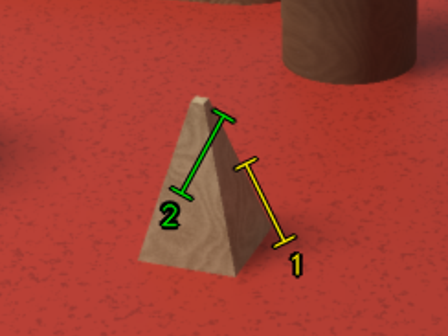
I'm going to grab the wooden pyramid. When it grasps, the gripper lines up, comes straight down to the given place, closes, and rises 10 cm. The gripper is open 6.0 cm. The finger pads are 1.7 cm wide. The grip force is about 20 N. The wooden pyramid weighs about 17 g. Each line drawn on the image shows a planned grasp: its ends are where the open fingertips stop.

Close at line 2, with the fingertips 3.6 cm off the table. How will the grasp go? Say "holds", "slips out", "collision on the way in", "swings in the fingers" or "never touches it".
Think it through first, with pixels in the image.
Open fingertips: [181, 193] and [223, 115]
Way in: clear.
The fingers overlap it by 2.0 cm from their tips.
Width at the pads: 1.7 cm
Once gripped, the pads press on it about 15° from head-on.
Weight: about 17 g
Center of mass: [204, 203], 0.0 cm horizontally from the middle of where it's gripped
The pads can hold that.
Answer: holds
